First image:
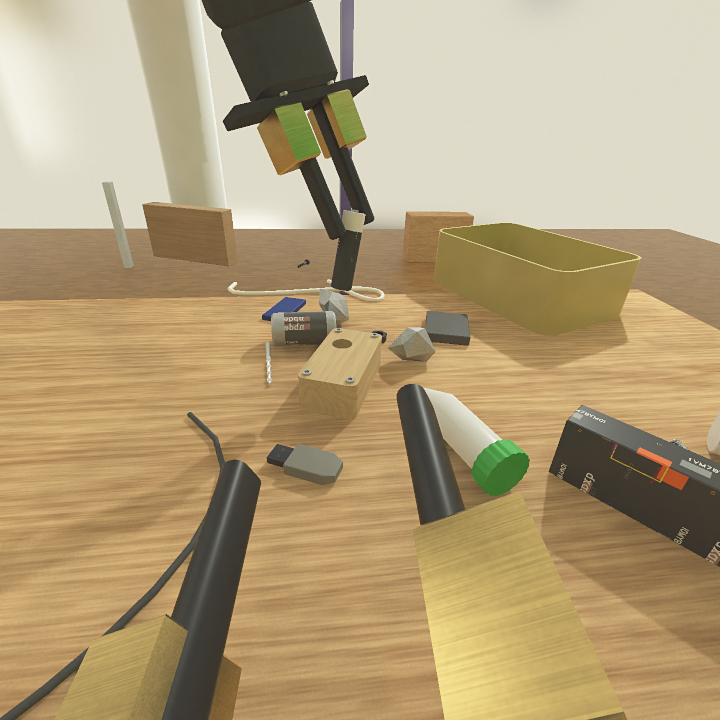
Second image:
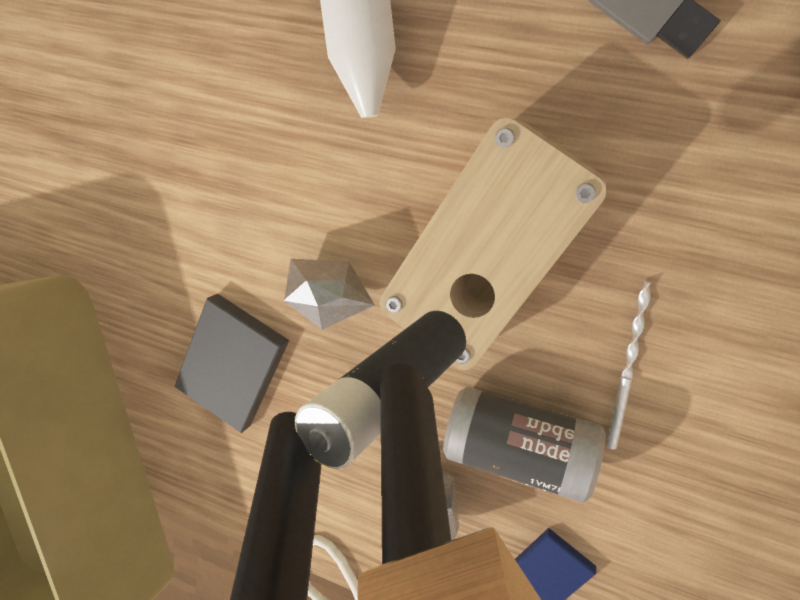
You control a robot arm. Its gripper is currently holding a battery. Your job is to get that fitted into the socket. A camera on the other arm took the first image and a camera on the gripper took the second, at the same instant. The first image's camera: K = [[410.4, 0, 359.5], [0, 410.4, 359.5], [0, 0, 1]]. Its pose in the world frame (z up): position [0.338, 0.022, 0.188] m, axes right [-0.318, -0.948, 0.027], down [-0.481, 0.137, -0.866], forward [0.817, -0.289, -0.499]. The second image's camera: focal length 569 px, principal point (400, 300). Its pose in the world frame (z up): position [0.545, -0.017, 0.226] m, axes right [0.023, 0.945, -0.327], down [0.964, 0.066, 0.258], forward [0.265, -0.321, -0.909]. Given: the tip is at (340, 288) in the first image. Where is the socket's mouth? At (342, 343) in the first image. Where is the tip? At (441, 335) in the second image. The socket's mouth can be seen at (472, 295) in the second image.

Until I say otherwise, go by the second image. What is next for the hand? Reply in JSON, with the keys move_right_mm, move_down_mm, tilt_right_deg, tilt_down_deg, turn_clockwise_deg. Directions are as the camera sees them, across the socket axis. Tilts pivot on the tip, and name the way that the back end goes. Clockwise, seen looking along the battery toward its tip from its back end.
{"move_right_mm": -1.2, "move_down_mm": 0.6, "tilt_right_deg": 12, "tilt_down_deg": -7, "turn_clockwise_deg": 0}
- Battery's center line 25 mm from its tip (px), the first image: (347, 251)
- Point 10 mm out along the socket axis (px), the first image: (342, 331)
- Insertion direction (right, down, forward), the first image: [-0.03, 0.87, 0.50]
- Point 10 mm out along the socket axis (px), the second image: (465, 303)
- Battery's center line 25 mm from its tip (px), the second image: (391, 378)
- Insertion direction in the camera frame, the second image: [0.33, -0.26, 0.91]
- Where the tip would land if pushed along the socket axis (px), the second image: (475, 294)
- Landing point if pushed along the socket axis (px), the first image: (340, 344)
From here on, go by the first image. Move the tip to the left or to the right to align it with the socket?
Right
